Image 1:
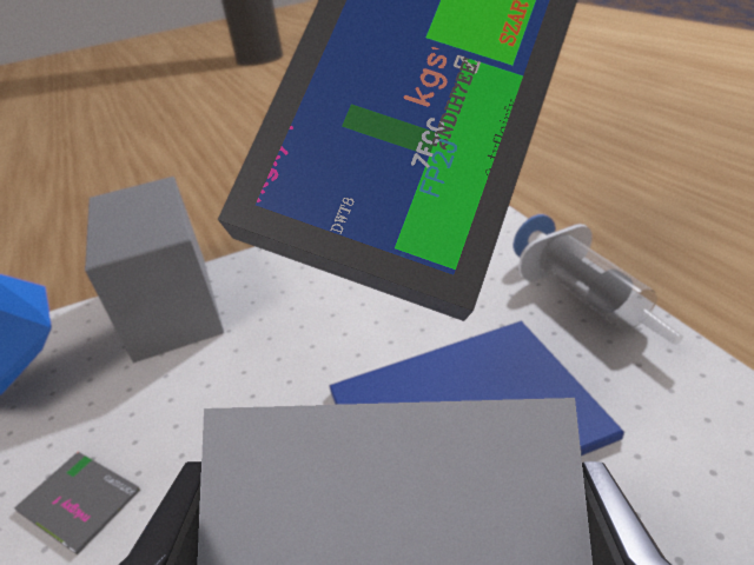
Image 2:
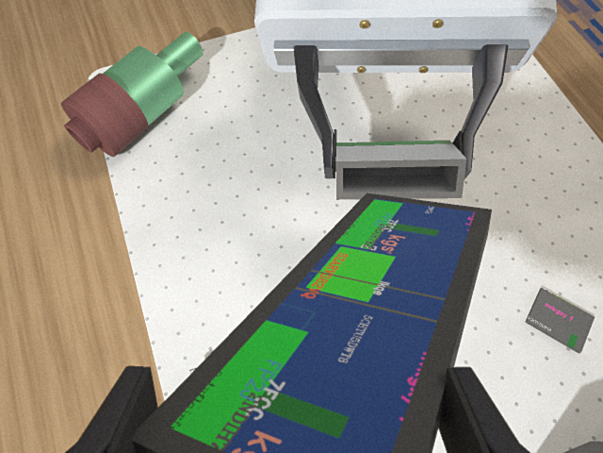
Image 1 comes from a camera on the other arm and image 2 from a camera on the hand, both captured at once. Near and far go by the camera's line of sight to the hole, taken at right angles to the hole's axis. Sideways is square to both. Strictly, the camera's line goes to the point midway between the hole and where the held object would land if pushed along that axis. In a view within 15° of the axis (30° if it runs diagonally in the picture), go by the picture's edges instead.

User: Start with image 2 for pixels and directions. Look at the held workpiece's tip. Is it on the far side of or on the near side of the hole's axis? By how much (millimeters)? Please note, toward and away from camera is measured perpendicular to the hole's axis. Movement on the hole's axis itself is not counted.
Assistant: 8 mm to the far side

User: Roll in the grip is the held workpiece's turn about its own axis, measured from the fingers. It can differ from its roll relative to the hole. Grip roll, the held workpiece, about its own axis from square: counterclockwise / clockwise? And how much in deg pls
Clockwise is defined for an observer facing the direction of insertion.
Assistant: 2.7° counterclockwise

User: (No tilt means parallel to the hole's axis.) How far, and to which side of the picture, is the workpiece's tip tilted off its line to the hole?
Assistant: 19.9° to the right

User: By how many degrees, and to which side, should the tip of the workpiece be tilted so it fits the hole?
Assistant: 19.9° to the left

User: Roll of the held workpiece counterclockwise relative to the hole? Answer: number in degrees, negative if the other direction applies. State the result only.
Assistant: -0.4
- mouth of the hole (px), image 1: [388, 404]
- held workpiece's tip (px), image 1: [344, 272]
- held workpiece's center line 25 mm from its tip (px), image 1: [390, 157]
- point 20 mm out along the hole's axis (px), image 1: [384, 289]
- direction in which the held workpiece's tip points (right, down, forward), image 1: [-0.35, 0.91, -0.21]
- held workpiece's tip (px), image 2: [424, 213]
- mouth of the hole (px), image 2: [399, 180]
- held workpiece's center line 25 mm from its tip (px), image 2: [409, 238]
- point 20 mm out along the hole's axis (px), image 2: [405, 196]
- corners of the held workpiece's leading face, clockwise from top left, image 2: [366, 192], [492, 209], [487, 235], [365, 216]
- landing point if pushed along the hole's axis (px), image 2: [415, 191]
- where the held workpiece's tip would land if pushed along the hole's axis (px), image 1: [346, 406]
